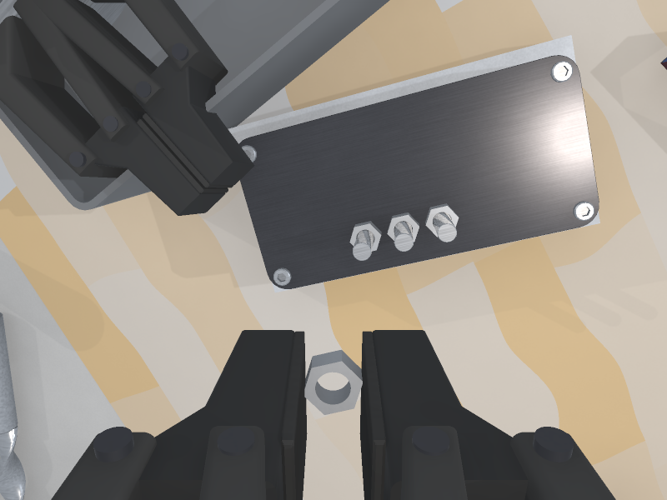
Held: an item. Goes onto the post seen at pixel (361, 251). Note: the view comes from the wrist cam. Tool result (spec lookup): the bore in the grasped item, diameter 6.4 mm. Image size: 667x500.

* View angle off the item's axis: 27°
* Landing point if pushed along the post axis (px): [359, 272]
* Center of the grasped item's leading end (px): [333, 375]
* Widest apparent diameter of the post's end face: 19 px
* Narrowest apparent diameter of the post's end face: 18 px
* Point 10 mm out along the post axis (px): [359, 260]
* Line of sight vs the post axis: 15°
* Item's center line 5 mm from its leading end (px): [333, 388]
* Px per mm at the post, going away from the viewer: 3.1
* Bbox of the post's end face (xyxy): [352, 242, 371, 261]
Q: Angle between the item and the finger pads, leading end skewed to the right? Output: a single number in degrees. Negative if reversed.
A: 0
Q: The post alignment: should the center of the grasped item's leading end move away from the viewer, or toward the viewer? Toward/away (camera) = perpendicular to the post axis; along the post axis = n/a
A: Toward
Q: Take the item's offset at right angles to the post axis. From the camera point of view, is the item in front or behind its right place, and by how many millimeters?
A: Behind, 7 mm
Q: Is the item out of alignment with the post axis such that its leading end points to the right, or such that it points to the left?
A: Left
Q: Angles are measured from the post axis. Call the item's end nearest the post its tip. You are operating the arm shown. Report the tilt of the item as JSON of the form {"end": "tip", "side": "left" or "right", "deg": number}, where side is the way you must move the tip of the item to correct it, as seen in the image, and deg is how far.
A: {"end": "tip", "side": "right", "deg": 7}
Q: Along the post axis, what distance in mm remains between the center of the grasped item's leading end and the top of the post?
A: Unclear from nearly end-on: roughly 56 to 74 mm. A look from the side would settle it.
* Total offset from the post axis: 7 mm
